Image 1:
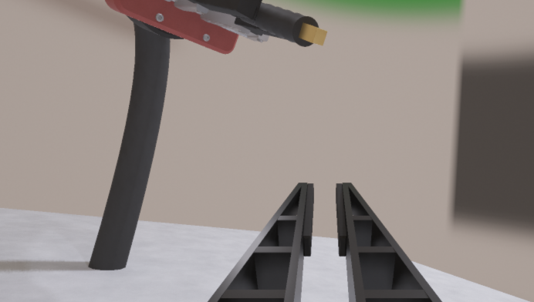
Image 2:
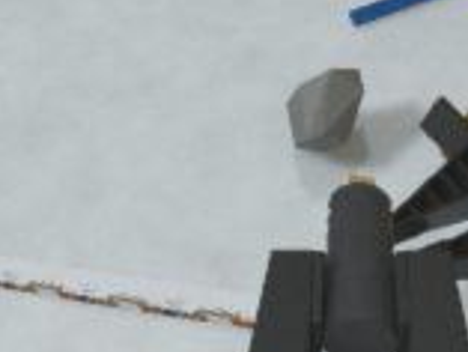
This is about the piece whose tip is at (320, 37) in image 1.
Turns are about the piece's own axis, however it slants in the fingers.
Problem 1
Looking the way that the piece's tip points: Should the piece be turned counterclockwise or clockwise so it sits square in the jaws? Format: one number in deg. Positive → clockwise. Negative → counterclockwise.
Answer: -10
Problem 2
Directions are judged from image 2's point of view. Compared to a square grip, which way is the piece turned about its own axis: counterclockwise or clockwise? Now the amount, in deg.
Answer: Clockwise, 10 degrees
